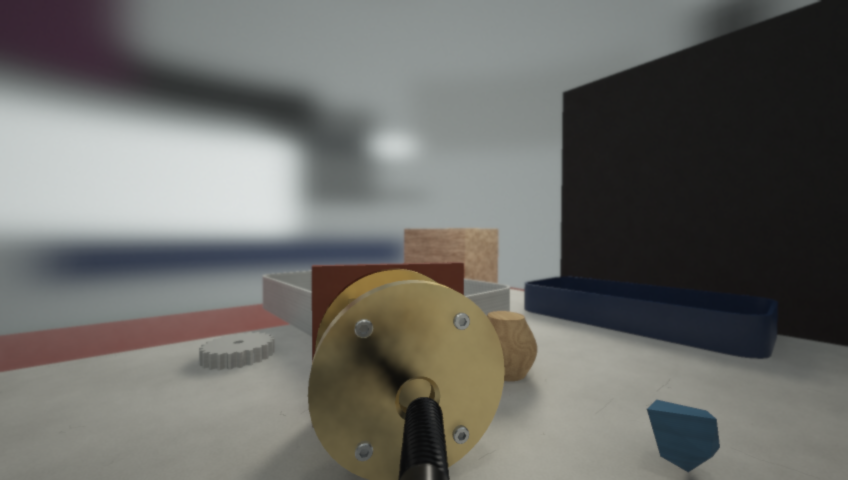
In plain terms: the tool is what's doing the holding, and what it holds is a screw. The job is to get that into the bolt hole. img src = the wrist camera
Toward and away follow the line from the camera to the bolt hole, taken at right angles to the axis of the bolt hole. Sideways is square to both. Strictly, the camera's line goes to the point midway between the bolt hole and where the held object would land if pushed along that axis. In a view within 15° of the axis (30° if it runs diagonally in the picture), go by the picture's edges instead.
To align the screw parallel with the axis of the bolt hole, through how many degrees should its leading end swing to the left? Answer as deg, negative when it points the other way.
13.0
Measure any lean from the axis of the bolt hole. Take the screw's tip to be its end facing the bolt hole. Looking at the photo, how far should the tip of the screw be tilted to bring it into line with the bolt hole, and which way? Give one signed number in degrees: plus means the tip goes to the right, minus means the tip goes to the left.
-13.0°
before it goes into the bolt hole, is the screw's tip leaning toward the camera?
no
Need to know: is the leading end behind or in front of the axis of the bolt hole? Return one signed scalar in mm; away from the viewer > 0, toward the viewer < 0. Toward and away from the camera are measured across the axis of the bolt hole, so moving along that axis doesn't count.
1.6
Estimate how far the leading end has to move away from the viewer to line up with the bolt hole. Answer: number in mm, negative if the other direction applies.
-1.6
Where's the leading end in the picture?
(423, 414)
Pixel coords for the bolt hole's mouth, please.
(418, 399)
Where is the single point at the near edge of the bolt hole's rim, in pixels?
(410, 383)
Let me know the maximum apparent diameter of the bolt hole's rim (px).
39
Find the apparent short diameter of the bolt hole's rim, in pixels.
34
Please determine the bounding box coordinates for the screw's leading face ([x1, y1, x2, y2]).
[406, 396, 441, 432]
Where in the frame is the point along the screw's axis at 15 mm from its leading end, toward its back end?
(423, 444)
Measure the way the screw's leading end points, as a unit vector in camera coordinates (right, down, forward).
[0.00, 0.00, 1.00]
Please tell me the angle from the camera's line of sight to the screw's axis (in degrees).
28.3
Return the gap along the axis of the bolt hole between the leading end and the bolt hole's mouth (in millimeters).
6.4
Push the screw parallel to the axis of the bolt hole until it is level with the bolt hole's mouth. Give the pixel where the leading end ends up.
(419, 404)
